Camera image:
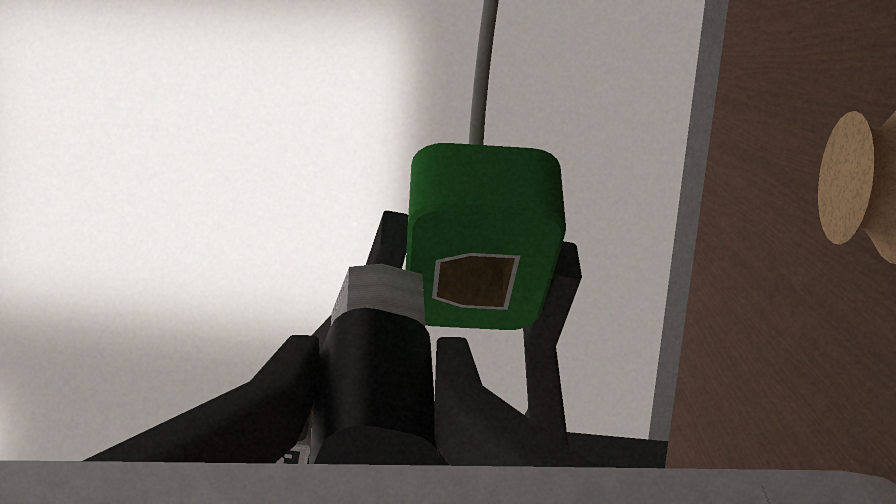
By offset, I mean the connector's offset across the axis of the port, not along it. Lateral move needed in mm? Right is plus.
21.2 mm

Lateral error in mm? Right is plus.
-21.2 mm

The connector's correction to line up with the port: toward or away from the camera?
Away

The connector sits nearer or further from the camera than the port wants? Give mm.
Nearer, 1.5 mm.

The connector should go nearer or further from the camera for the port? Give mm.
Further, 1.5 mm.

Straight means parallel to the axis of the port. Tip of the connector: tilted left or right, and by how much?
Left by 3.8°

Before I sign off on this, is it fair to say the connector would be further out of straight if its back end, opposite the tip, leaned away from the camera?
No

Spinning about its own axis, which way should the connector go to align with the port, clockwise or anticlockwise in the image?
It should go anticlockwise.
